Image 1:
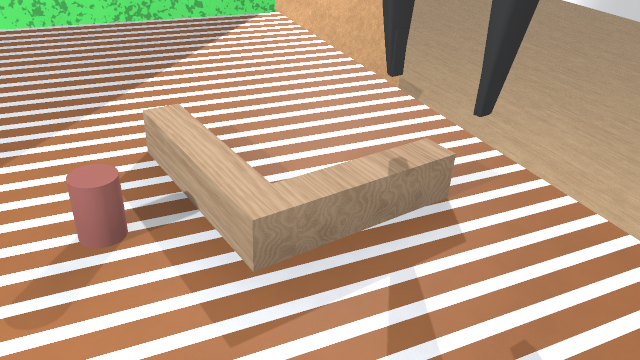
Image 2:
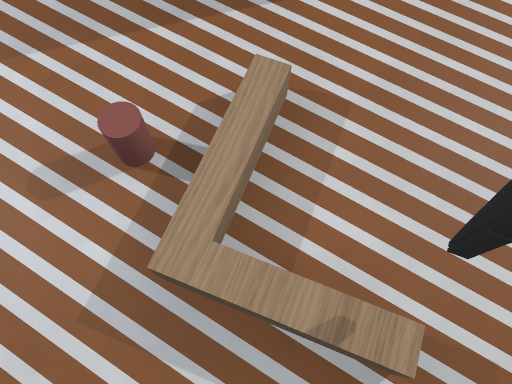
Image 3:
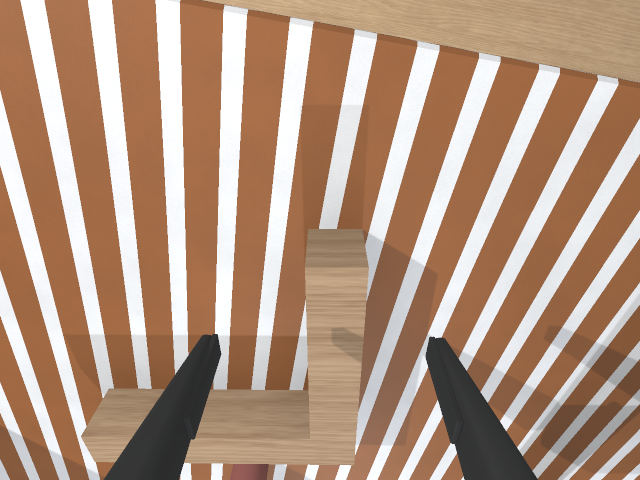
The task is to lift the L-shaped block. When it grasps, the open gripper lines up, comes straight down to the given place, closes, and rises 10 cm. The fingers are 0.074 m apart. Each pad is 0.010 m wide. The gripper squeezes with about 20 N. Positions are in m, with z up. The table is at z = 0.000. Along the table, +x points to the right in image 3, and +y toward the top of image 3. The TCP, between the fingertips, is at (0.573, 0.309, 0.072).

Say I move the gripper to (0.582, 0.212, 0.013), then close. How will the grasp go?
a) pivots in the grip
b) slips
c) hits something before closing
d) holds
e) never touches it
d
